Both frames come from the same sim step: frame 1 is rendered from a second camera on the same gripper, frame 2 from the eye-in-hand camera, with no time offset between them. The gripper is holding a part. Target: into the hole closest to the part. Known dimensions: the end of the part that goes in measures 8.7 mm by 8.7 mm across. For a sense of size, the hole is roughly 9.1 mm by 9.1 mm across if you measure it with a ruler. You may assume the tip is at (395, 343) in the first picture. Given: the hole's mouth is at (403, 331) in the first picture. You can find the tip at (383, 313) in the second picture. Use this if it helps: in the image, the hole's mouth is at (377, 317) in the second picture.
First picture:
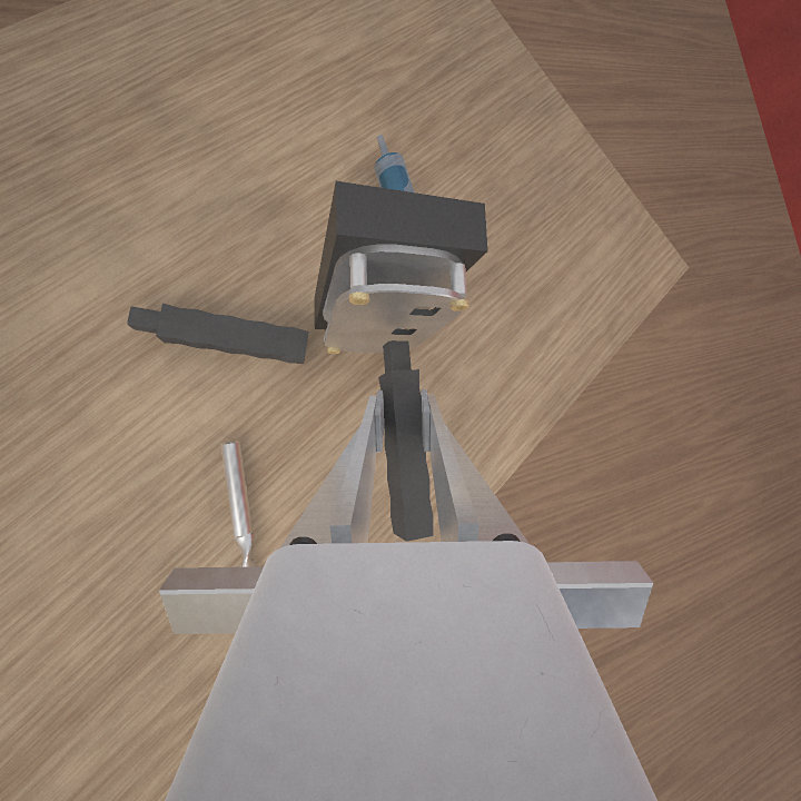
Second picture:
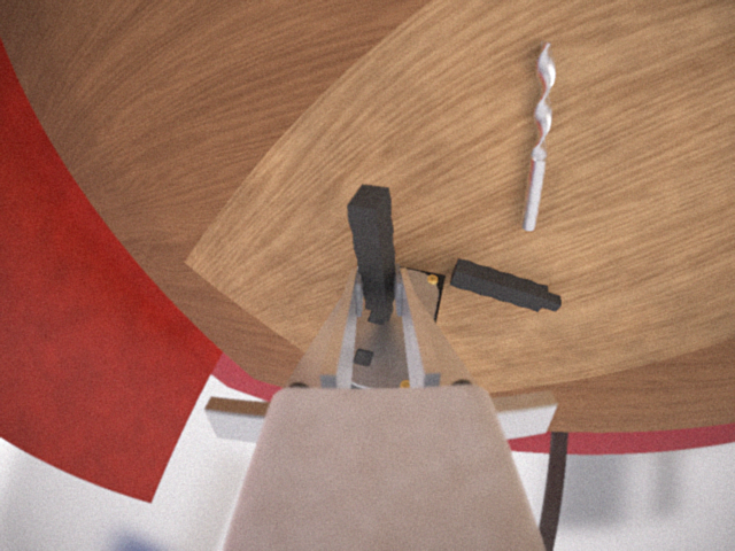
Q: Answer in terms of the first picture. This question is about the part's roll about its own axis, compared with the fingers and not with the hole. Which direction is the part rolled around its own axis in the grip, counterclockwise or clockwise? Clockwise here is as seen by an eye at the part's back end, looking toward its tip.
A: Clockwise
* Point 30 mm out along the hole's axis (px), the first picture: (406, 404)
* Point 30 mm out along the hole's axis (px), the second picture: (375, 282)
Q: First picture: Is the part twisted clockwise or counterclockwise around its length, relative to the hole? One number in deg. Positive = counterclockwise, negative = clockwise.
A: -5
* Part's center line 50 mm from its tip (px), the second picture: (374, 246)
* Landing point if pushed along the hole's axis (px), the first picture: (395, 331)
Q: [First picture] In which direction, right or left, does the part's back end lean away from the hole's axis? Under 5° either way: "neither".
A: neither
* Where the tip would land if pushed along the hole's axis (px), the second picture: (383, 318)
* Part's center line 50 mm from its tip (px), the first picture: (406, 467)
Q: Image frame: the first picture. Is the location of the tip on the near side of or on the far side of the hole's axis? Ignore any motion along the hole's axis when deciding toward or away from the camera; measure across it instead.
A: Near side
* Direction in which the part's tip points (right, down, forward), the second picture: [0.09, 0.66, 0.75]
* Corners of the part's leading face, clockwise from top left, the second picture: (379, 305), (393, 309), (388, 322), (373, 318)
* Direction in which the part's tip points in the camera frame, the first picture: [-0.09, -0.99, 0.08]
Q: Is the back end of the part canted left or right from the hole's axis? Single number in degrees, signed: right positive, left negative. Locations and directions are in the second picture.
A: -3
